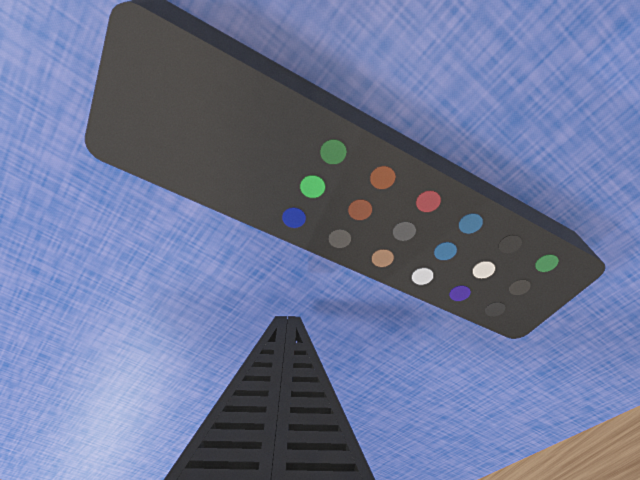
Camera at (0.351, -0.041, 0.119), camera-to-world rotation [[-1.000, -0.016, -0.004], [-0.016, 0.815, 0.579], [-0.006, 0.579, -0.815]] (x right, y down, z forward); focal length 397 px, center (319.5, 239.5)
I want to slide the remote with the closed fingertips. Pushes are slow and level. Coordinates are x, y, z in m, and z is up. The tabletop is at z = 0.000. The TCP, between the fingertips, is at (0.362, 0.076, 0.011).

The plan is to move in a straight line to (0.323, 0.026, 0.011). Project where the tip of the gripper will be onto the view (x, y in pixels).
(405, 217)

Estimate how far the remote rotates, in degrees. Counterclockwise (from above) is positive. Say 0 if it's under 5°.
20

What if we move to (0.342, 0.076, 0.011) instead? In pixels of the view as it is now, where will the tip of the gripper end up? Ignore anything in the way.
(341, 323)
